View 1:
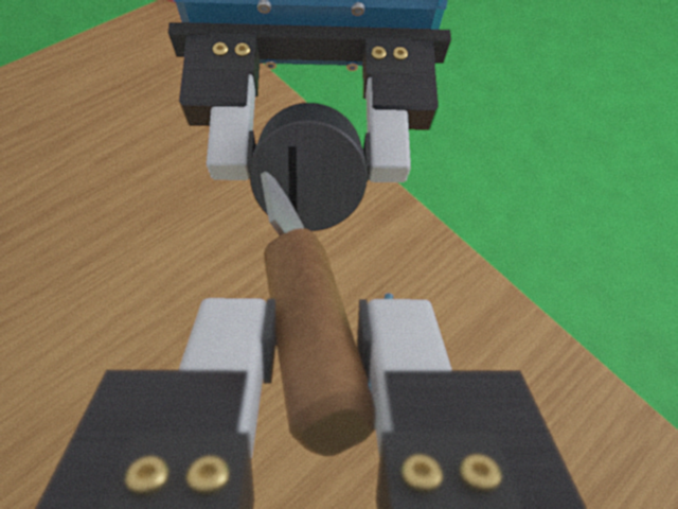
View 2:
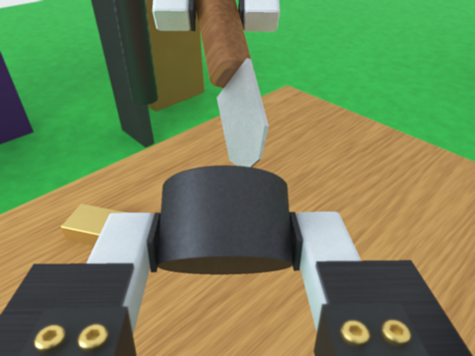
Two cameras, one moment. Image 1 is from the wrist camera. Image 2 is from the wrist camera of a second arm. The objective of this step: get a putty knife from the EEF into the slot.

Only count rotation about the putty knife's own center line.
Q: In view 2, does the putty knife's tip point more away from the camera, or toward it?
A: Toward
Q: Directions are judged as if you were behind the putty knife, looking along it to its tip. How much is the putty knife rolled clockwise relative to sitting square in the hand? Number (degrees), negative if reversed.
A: -29
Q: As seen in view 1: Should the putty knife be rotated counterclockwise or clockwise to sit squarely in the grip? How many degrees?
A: Clockwise, 29 degrees
